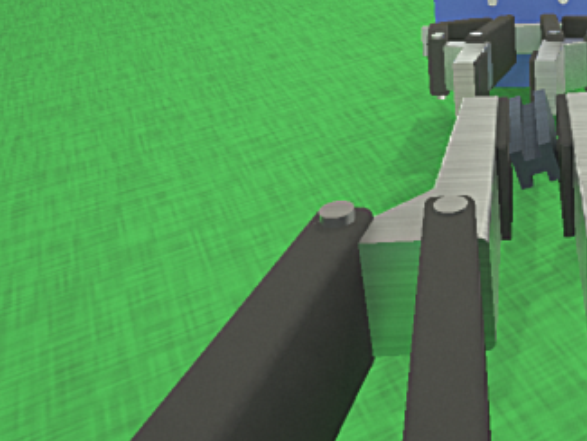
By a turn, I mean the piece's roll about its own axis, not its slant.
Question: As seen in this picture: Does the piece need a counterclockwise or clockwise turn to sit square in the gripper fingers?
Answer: Clockwise
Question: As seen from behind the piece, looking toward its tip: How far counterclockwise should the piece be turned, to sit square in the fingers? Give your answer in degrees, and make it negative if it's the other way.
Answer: -14
